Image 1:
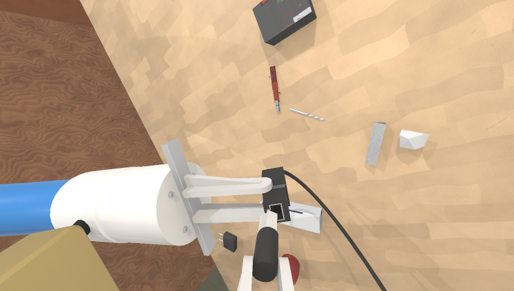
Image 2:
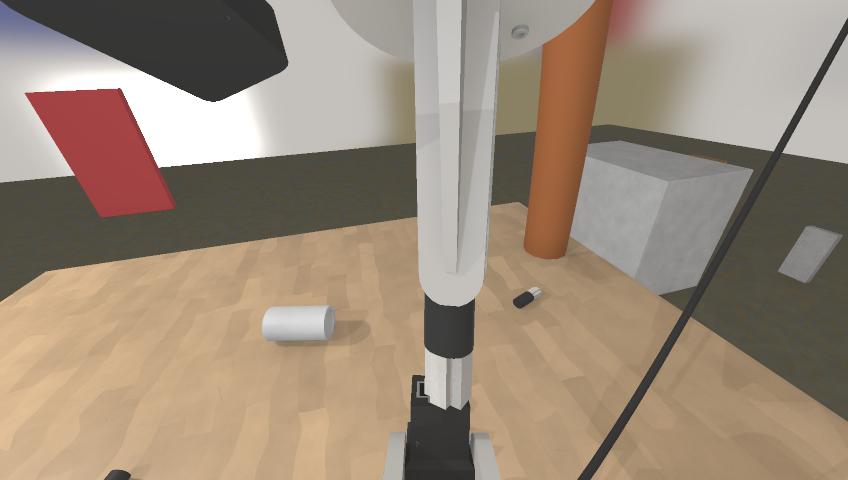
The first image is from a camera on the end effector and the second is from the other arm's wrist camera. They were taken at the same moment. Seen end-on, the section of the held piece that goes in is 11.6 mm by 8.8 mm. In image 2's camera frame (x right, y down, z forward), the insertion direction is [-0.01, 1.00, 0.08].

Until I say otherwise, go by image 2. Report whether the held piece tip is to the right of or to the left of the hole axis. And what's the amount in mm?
2.7 mm right

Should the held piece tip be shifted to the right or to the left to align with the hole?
left

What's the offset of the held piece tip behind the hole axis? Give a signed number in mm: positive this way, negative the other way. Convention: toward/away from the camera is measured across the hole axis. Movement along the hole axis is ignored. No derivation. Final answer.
-5.5

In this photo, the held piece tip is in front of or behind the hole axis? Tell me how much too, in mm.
5.5 mm in front

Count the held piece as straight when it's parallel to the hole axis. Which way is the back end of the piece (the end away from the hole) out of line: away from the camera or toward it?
Toward it

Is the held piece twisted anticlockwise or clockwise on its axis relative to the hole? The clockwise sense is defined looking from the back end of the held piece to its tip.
clockwise

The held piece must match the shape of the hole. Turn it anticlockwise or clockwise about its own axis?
anticlockwise
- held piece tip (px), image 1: (269, 218)
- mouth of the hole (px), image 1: (276, 212)
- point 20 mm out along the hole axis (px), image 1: (278, 235)
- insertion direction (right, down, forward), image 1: [0.06, -0.31, 0.95]
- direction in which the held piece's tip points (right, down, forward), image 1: [0.12, -0.31, 0.94]
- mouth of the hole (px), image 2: (438, 389)
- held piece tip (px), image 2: (447, 396)
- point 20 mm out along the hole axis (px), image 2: (439, 325)
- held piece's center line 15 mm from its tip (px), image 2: (448, 346)
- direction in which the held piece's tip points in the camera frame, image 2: [0.00, 0.99, 0.15]
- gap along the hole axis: 1.5 mm
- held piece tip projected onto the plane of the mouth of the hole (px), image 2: (447, 401)
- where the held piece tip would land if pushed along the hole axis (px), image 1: (269, 216)
